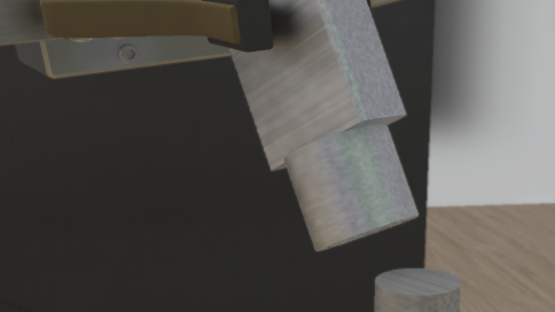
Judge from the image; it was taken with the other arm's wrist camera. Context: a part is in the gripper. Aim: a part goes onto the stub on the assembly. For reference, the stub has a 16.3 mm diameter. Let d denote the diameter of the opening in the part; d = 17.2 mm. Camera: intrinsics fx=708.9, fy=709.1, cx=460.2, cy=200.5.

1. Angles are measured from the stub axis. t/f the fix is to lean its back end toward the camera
true
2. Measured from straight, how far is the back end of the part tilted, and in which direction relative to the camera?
15°, away from the camera
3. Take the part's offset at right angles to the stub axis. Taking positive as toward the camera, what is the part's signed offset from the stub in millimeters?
-15.5 mm
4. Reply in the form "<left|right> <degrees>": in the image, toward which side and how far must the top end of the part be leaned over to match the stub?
right 21
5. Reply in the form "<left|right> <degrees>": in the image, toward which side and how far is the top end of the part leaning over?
left 21
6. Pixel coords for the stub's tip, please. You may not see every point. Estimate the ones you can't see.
(418, 281)
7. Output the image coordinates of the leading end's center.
(368, 233)
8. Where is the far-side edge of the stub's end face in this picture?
(417, 268)
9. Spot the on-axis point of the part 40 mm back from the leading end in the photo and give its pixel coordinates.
(305, 53)
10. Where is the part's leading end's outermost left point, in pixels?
(316, 252)
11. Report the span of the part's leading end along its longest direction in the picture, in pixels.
109 px
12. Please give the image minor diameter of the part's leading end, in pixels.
3 px
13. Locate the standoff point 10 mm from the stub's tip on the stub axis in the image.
(420, 229)
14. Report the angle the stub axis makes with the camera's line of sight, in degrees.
72 degrees
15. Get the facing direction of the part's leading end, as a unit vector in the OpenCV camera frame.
[0.33, 0.94, -0.03]
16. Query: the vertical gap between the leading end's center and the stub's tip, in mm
4.9 mm
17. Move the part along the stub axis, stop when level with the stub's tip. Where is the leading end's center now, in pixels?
(367, 256)
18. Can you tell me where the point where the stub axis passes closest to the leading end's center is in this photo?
(419, 256)
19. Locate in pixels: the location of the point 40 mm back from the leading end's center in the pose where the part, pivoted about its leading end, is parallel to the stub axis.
(372, 36)
